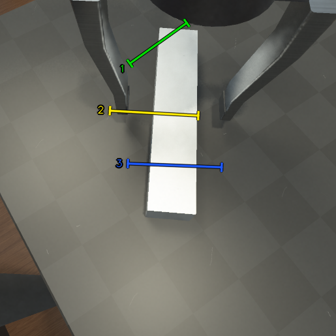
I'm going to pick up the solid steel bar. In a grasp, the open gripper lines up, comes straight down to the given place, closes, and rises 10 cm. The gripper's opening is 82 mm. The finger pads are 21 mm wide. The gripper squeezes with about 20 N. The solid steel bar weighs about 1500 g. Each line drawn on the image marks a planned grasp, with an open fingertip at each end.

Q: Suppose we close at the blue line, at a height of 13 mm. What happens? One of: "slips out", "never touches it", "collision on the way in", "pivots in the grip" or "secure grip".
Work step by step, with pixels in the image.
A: Open fingertips: (127, 163) and (221, 167)
Way in: clear.
The fingers overlap it by 14 mm from their tips.
Width at the pads: 37 mm
Once gripped, the pads press on it head-on.
Weight: about 1500 g
Center of mass: (173, 117), 47 mm horizontally from the middle of where it's gripped
That's more twist than the pads can resist.
Answer: pivots in the grip
